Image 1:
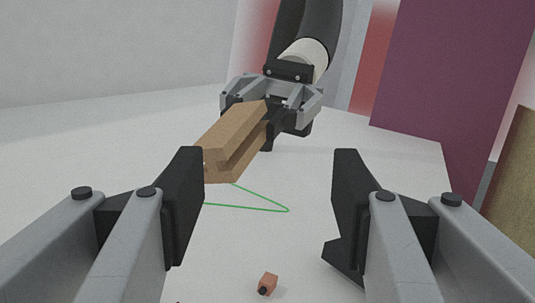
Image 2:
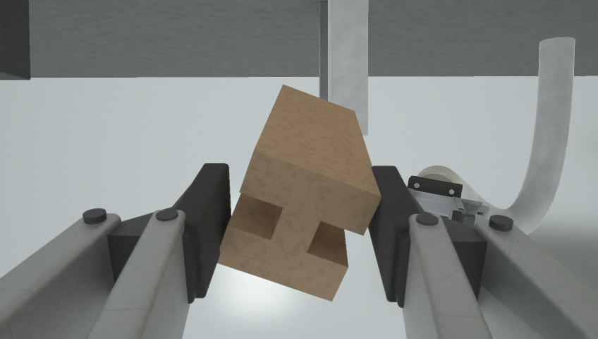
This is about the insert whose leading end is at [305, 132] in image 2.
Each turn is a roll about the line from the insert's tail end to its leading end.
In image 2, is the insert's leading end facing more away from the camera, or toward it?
away

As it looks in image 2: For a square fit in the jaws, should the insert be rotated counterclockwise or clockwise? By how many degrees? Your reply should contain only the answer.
20° counterclockwise

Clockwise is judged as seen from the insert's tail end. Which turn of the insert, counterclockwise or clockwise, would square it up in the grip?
counterclockwise

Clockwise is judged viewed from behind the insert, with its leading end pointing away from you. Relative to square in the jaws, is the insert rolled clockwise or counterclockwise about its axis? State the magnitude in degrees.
20° clockwise

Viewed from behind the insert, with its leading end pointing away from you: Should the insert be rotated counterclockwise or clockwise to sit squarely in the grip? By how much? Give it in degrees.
20° counterclockwise
